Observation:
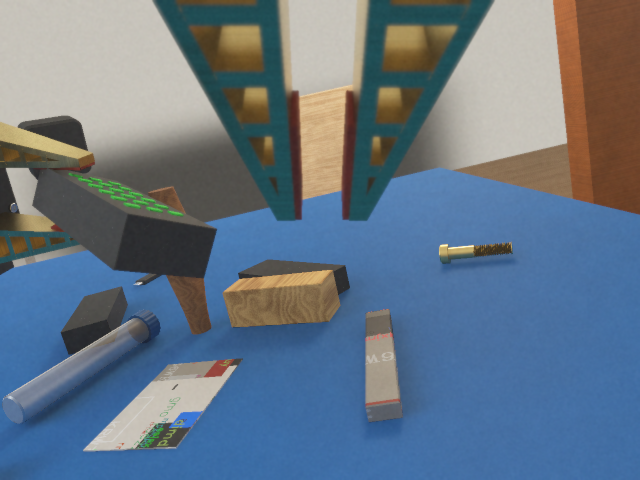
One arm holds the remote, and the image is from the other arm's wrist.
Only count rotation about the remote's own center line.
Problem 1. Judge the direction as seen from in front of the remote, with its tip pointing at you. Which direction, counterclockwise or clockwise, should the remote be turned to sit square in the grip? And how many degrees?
counterclockwise, 27°
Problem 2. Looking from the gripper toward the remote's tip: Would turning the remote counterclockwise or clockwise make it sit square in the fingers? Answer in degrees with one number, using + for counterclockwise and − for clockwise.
-27
